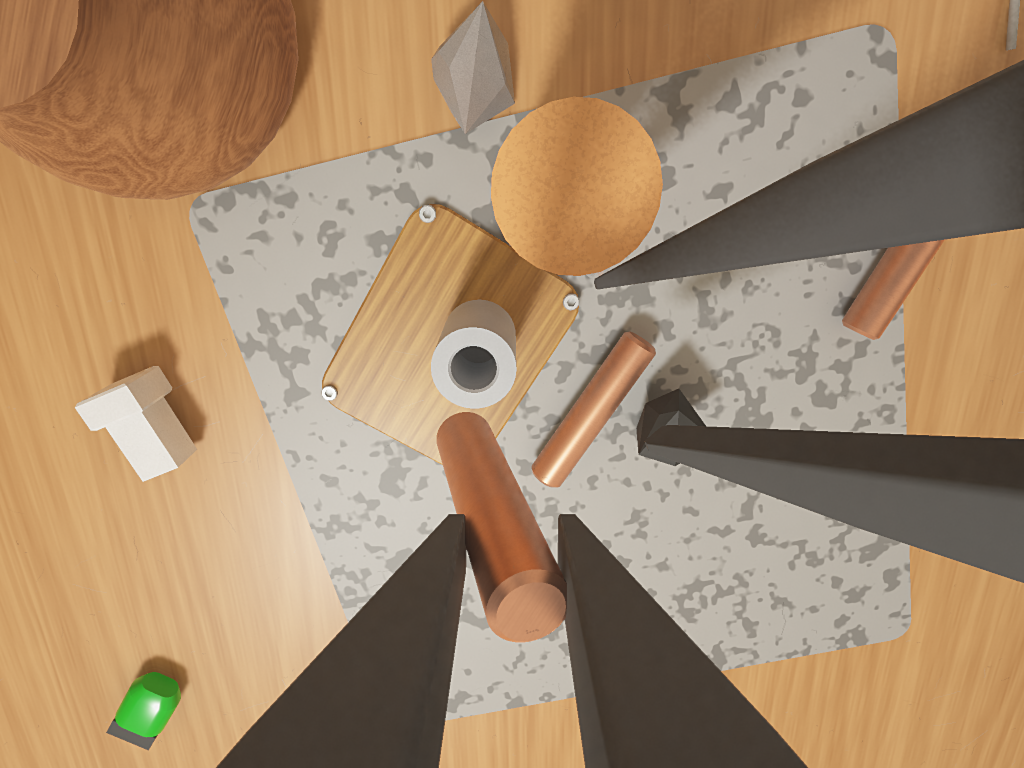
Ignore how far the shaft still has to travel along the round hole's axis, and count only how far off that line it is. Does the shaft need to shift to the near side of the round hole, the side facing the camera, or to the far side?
near
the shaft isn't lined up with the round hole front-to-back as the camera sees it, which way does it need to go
forward, toward the camera
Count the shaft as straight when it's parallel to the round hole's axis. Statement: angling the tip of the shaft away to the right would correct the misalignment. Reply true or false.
true
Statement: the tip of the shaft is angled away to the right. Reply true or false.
false
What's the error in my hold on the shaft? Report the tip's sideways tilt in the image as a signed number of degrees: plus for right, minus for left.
-13°
